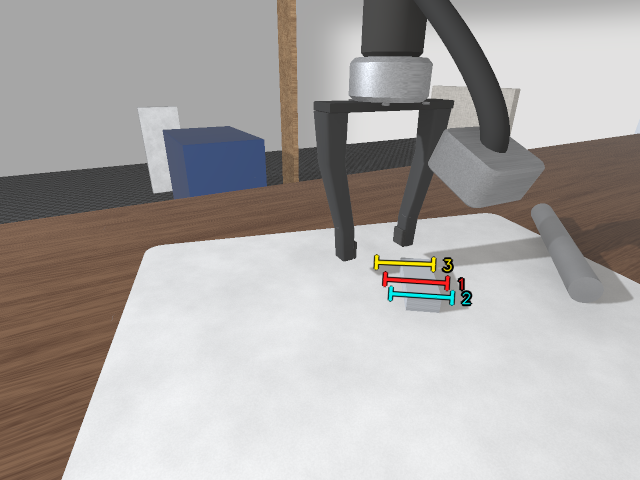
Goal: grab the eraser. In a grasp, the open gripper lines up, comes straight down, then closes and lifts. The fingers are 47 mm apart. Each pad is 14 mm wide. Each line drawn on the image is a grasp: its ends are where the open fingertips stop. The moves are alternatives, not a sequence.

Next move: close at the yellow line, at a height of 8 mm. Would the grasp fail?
No.

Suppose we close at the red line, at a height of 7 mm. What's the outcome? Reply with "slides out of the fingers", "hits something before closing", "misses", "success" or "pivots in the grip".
success
